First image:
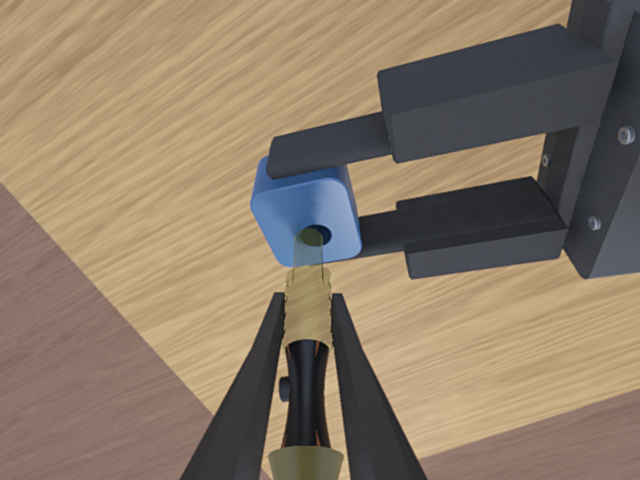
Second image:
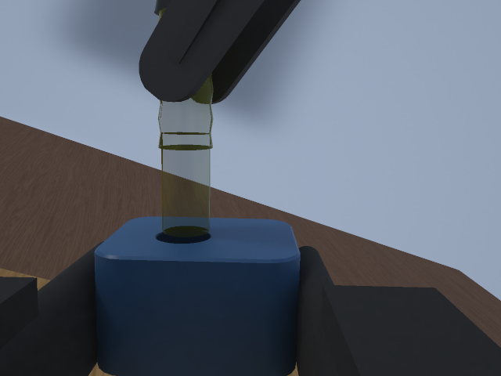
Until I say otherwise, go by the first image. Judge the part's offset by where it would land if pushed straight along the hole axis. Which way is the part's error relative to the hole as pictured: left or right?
Left
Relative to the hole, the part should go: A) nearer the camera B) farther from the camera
A
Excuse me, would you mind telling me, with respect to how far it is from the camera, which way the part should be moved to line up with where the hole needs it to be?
Nearer the camera
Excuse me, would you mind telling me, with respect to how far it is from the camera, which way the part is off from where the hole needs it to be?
Too far from the camera
